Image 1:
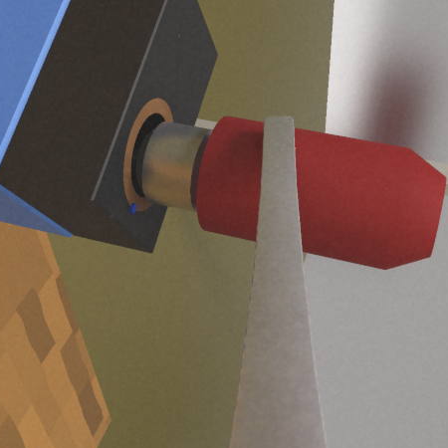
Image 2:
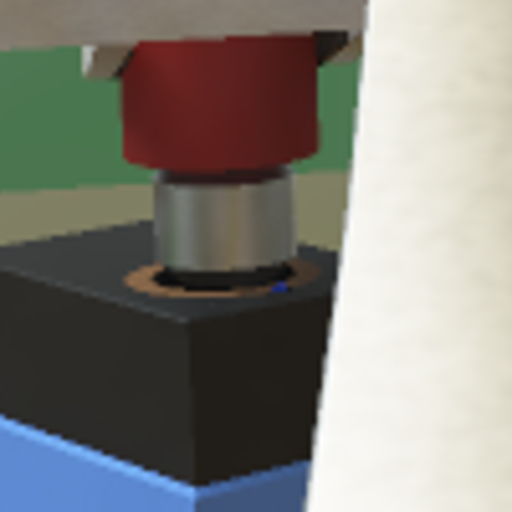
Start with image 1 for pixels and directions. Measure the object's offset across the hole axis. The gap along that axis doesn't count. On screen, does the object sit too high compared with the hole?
No
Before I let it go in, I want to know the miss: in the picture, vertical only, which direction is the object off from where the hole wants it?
Down
